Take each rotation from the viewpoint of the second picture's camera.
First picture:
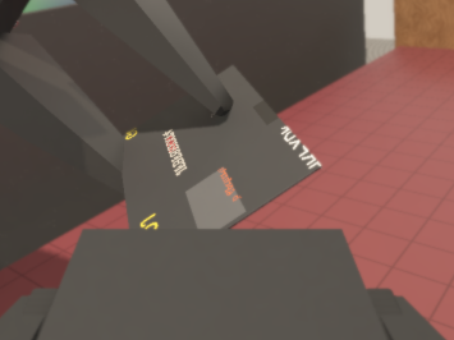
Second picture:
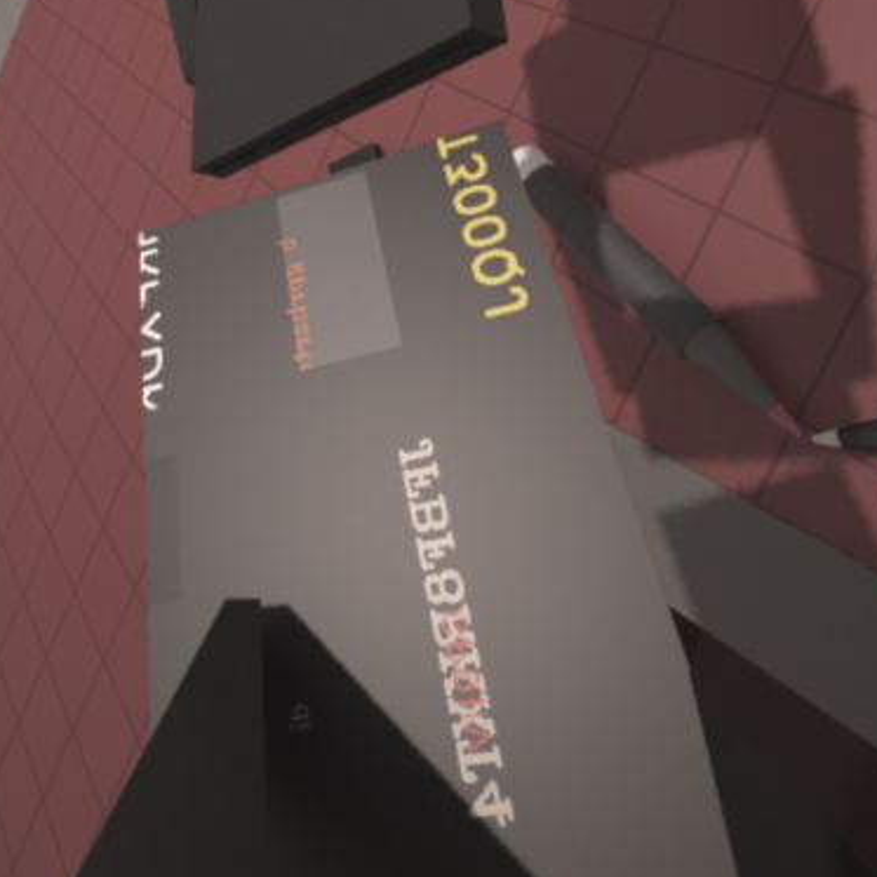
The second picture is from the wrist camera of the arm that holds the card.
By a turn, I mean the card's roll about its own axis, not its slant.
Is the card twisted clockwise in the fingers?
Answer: no
